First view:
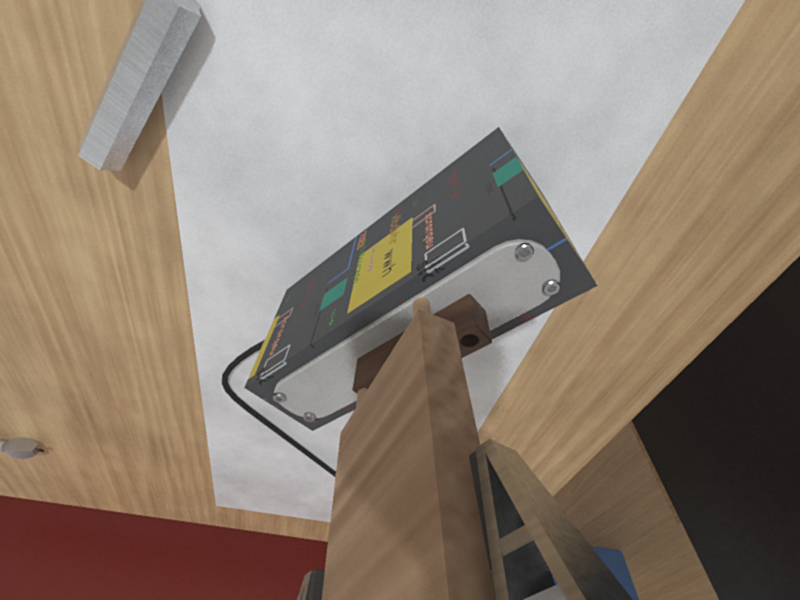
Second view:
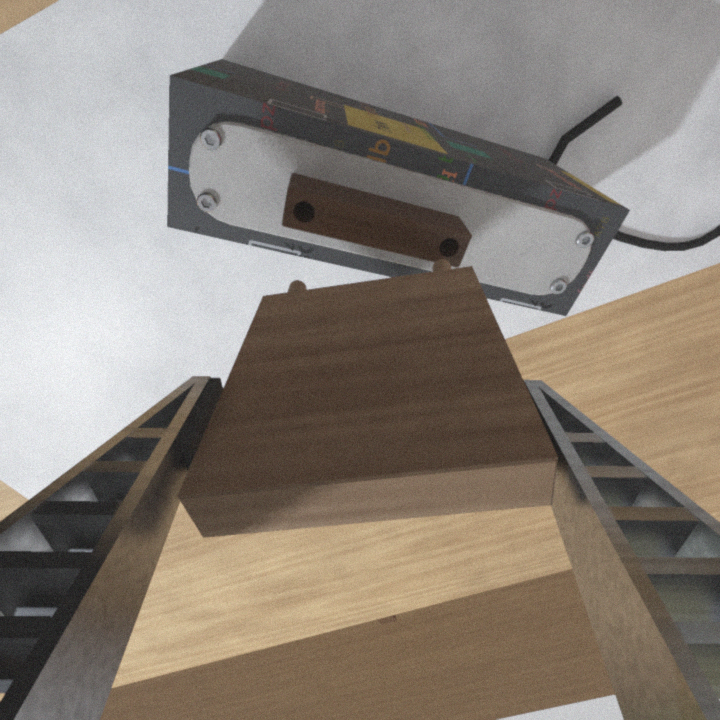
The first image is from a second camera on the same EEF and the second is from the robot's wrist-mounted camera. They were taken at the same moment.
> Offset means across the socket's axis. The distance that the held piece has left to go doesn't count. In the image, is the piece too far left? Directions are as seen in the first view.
Yes

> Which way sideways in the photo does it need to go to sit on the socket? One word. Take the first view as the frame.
right

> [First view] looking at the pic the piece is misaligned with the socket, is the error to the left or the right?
to the left

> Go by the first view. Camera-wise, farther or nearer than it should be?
Nearer

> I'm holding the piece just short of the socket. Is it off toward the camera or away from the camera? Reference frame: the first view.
It's off toward the camera.

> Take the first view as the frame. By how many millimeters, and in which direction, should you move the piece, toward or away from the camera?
9.7 mm away from the camera

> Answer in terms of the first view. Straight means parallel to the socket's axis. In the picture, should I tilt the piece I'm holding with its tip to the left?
No

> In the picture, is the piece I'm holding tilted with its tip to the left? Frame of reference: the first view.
Yes

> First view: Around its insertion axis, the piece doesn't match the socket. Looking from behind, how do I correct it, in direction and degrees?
Clockwise by 24°

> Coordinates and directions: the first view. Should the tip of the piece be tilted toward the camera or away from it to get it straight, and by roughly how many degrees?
Toward the camera, 3°

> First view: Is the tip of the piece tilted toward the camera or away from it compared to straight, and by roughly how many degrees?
Away from the camera, 3°

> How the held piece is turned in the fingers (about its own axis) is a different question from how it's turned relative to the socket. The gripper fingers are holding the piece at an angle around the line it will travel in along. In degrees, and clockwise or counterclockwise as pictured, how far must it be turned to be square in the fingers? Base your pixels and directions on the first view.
10 degrees, clockwise
